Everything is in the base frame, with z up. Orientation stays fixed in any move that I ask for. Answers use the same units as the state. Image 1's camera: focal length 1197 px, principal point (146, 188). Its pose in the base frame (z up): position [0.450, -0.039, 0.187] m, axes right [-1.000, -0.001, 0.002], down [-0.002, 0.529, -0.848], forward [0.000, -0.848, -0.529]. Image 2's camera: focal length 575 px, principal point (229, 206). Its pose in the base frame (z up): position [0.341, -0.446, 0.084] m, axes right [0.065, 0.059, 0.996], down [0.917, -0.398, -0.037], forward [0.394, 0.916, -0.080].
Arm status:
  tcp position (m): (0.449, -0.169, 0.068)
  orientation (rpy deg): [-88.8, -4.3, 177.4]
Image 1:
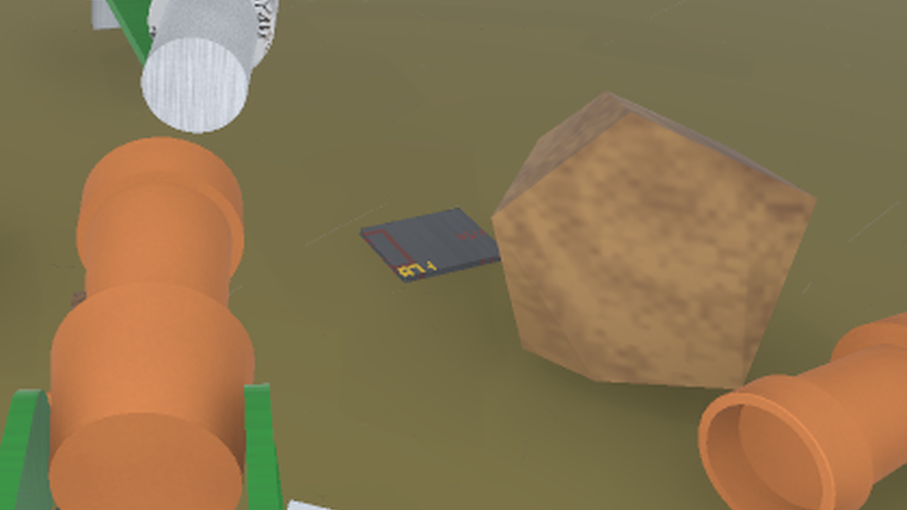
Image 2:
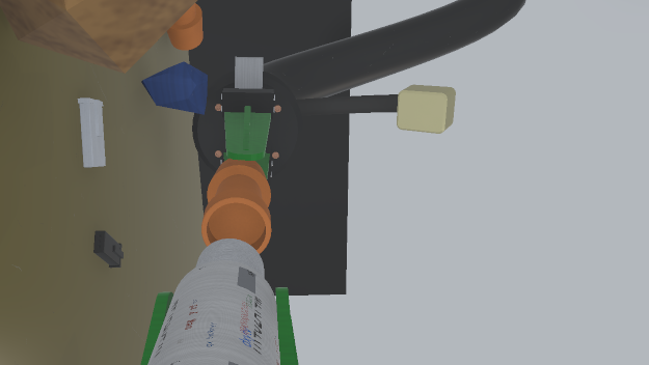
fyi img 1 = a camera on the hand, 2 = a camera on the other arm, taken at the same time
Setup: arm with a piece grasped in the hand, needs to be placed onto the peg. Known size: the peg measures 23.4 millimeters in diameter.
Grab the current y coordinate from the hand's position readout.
-0.169 m
